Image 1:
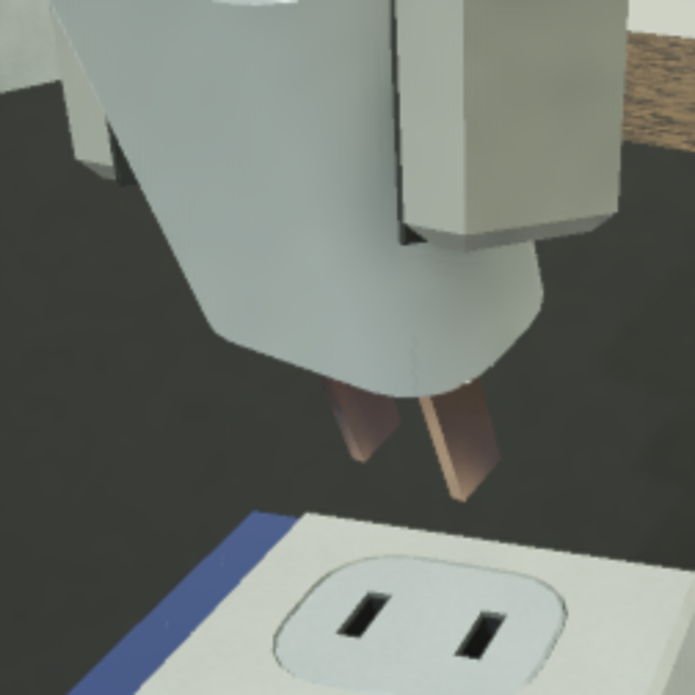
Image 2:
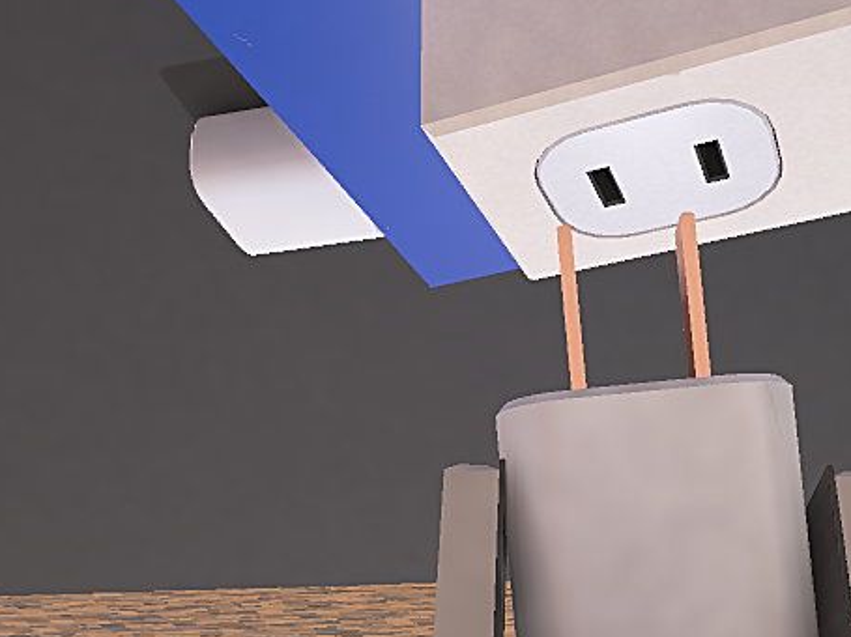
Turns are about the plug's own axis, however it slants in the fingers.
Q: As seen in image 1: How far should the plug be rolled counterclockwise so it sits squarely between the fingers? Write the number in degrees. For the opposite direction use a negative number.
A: -3
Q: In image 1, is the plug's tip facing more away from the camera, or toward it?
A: Away
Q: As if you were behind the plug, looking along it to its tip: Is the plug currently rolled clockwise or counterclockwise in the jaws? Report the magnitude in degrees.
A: Counterclockwise, 3°
